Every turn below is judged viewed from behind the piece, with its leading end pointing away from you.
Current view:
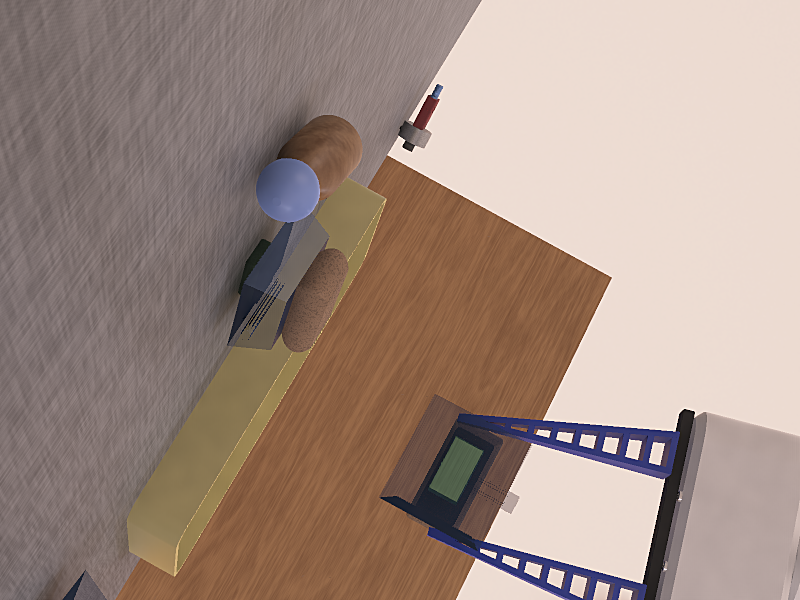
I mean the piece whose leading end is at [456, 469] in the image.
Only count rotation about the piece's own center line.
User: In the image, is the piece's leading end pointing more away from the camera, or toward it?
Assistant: toward
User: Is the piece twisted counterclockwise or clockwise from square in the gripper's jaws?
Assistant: counterclockwise
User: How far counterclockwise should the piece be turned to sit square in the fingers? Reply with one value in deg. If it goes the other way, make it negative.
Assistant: -13
